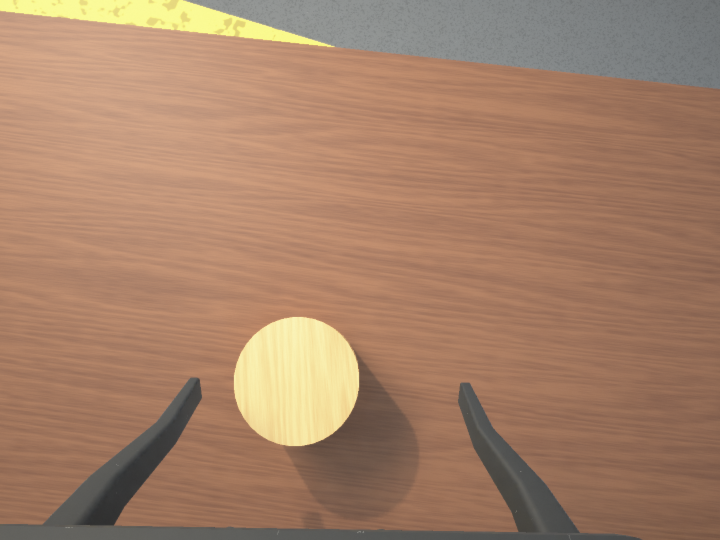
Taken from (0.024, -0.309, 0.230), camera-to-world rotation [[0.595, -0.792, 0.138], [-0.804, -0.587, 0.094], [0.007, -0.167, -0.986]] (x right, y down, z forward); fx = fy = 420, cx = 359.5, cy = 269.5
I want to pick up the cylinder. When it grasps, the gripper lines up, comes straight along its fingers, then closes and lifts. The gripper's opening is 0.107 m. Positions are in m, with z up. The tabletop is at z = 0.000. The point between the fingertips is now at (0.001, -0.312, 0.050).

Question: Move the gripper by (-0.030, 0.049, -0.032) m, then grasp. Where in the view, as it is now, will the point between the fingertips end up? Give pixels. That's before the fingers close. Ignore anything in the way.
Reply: (218, 373)

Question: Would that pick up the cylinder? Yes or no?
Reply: No
